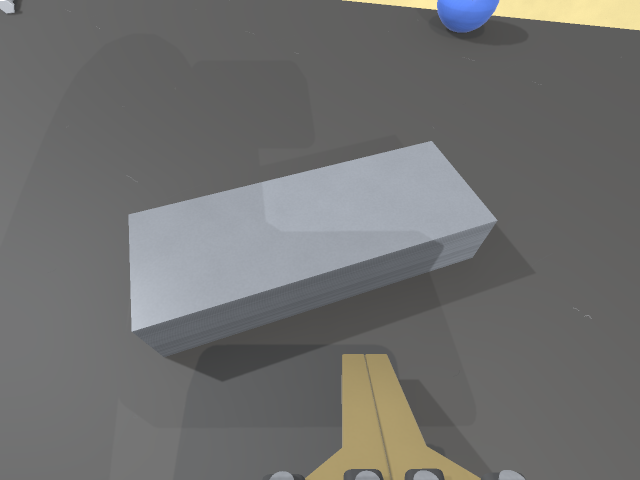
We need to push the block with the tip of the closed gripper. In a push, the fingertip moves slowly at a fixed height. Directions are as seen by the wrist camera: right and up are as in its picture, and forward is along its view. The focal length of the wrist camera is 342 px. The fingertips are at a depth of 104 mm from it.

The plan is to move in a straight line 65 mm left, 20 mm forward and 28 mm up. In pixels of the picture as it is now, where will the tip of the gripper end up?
(177, 268)

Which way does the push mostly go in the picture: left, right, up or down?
left

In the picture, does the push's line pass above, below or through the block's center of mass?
Below it

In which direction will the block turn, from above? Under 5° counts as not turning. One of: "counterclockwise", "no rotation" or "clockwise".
clockwise
